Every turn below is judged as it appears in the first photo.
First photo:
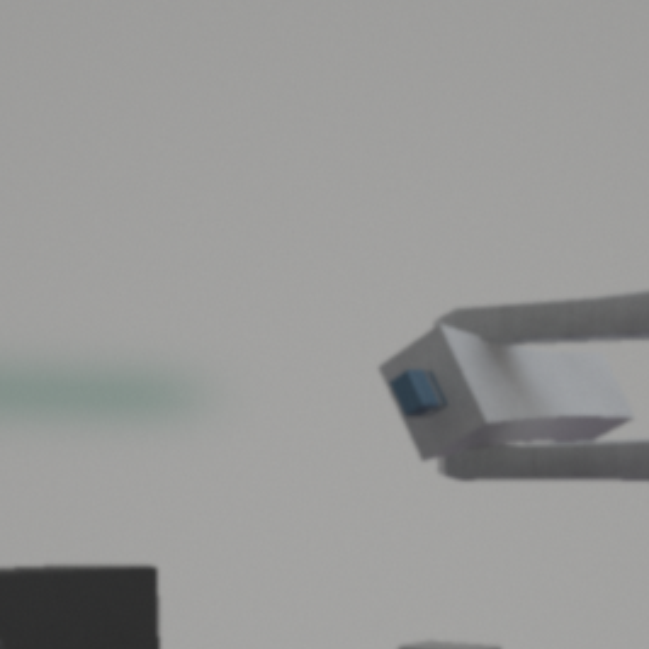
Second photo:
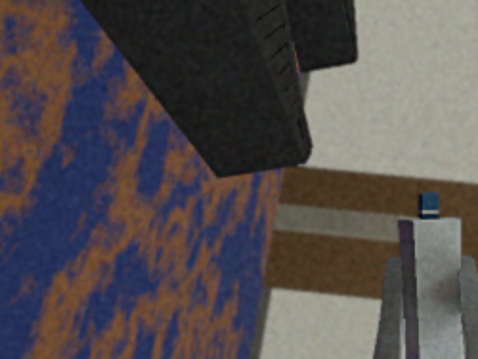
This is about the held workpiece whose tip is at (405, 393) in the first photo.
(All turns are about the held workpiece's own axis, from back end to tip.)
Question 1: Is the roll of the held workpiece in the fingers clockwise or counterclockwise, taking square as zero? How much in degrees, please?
Counterclockwise, 26°
